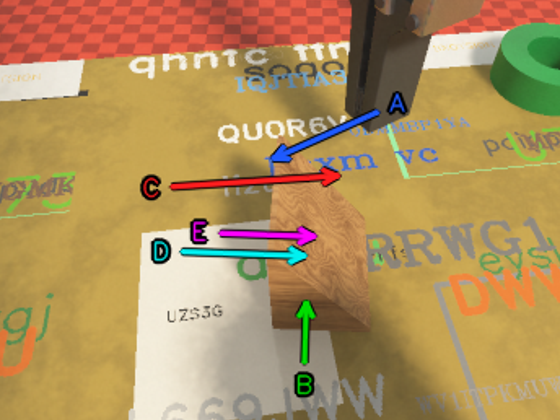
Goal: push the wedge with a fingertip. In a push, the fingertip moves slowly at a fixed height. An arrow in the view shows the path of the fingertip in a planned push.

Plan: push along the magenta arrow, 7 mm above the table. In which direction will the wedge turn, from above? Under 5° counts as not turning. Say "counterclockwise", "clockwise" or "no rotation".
clockwise
